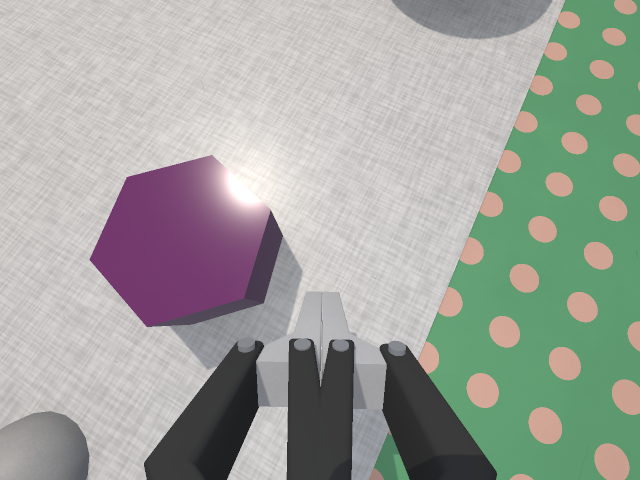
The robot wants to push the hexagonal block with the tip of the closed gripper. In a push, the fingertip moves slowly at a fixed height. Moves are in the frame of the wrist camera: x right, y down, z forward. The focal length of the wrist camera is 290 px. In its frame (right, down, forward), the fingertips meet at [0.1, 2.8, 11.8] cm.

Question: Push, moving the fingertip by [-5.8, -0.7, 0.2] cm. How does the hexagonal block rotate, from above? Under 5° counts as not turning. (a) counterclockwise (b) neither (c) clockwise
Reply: c

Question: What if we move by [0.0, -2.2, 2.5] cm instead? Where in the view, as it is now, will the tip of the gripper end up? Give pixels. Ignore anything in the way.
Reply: [321, 251]

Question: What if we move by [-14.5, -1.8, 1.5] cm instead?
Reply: [4, 261]

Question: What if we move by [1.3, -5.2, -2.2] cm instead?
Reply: [360, 166]

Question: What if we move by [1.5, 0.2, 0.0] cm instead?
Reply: [359, 313]

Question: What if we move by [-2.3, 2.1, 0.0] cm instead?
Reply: [265, 359]

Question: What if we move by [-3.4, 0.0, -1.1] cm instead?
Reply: [230, 314]

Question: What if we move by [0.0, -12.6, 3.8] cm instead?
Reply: [321, 55]

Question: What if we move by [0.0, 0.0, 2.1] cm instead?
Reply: [321, 297]
